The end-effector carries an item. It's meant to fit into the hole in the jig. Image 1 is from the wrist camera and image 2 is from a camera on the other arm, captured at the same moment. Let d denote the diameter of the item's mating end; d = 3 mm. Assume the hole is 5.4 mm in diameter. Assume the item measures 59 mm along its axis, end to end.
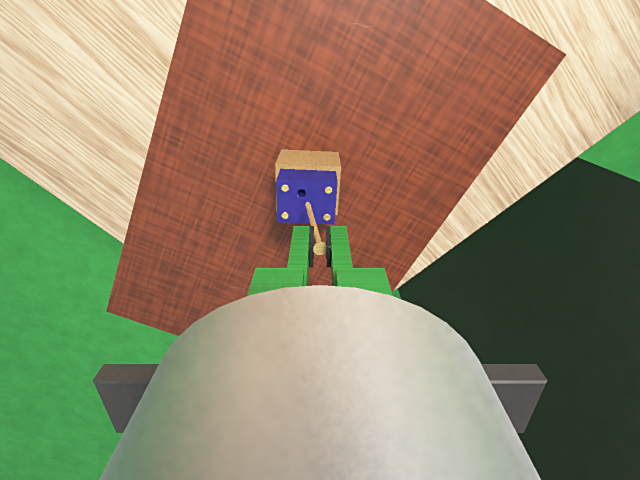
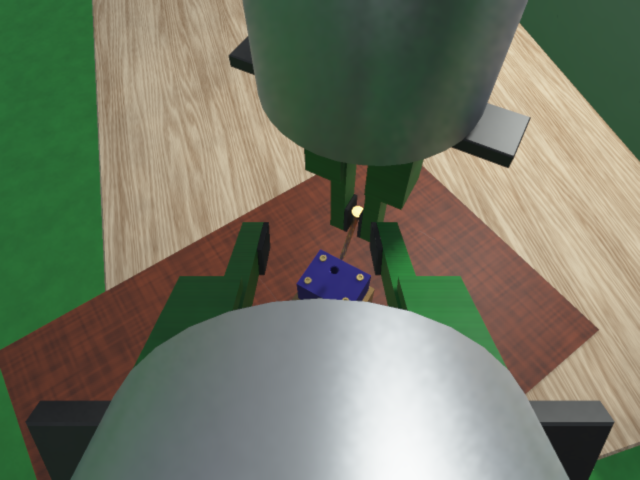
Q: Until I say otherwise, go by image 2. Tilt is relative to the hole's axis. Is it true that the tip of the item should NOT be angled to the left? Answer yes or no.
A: yes
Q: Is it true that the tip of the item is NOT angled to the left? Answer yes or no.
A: no
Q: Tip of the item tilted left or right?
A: Left
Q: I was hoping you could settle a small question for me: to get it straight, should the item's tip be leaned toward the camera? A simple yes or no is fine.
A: Yes
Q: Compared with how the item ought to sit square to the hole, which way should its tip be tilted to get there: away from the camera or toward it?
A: Toward it
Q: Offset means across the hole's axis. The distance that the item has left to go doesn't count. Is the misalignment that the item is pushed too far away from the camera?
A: No
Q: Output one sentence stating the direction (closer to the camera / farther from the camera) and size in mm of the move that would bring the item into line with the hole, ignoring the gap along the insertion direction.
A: Move it 1 mm farther from the camera.
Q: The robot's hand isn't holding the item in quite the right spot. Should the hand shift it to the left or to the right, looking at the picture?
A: It should shift it to the left.
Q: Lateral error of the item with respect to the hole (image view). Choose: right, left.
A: Right
